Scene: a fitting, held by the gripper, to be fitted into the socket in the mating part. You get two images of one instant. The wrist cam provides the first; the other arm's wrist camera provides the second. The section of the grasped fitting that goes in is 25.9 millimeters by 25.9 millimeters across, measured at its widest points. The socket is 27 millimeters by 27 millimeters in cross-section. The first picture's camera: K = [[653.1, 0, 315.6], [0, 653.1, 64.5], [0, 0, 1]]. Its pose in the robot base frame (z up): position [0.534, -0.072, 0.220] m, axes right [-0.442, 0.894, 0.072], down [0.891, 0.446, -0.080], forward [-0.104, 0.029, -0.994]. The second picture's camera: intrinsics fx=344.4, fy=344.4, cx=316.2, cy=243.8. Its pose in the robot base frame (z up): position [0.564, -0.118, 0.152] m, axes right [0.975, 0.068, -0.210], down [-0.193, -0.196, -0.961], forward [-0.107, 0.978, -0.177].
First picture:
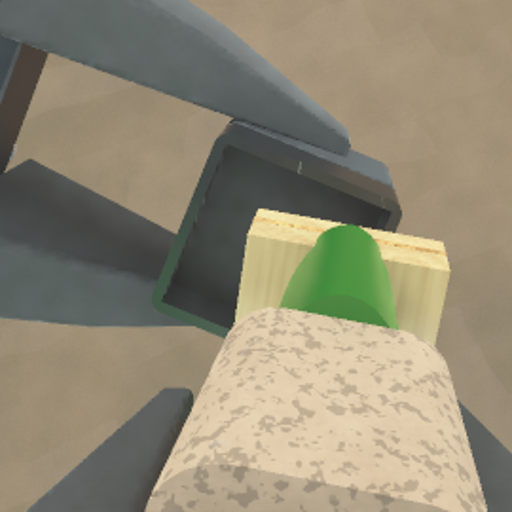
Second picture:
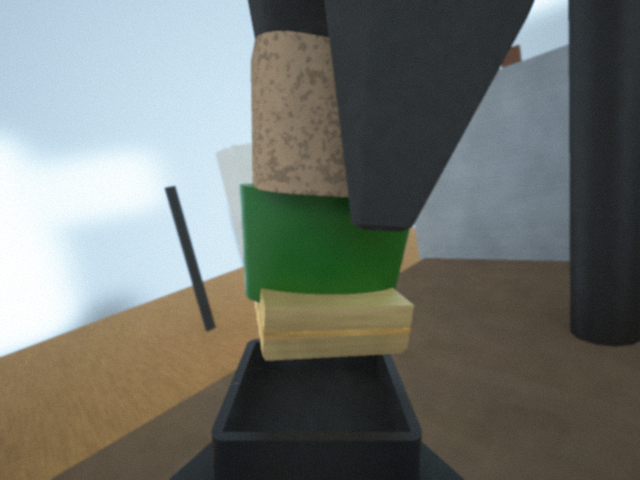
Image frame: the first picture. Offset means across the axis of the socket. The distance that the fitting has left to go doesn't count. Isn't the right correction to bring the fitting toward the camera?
Yes
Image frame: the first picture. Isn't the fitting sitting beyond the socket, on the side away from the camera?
Yes
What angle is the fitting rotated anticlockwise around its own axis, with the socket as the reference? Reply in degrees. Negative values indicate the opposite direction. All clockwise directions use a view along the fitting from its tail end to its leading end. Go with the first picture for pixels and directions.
+13
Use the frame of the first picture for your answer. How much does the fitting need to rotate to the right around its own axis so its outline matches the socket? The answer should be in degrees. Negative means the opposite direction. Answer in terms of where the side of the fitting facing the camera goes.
+13
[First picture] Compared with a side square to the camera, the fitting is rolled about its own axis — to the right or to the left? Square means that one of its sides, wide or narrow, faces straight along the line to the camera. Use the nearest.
right
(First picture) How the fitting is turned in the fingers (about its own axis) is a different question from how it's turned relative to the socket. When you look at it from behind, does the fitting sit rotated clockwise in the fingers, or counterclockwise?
clockwise
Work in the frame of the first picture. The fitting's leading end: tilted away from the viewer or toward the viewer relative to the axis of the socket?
toward
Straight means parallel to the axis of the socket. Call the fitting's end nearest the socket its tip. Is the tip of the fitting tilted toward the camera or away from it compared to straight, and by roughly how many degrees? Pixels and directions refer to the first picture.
Toward the camera, 4°
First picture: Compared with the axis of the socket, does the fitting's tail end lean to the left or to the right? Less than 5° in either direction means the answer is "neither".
neither
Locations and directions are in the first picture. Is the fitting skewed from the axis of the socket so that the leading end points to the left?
no
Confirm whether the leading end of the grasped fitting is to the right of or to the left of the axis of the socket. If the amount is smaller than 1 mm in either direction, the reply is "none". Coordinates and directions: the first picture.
right
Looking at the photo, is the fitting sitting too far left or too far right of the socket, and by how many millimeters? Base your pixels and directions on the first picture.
Too far right, 9.6 mm
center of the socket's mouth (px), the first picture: (275, 257)
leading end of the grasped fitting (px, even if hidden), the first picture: (335, 304)
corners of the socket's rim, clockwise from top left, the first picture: (225, 143), (392, 212), (322, 367), (161, 301)
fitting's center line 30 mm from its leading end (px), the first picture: (319, 465)
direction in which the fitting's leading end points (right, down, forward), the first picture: [0.08, -0.17, 0.98]
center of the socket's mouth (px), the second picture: (316, 377)
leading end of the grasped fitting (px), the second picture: (319, 324)
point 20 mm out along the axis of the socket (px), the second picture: (316, 271)
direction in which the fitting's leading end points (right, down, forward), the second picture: [-0.08, 0.97, 0.23]
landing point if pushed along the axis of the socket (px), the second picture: (319, 349)
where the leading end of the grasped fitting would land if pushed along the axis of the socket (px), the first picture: (335, 286)
